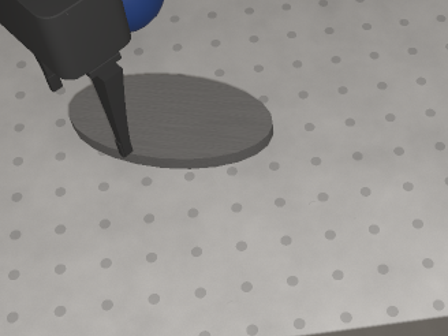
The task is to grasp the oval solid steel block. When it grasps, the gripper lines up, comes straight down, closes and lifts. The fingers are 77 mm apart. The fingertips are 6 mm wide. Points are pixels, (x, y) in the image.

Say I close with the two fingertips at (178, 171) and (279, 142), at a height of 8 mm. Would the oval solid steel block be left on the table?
Yes
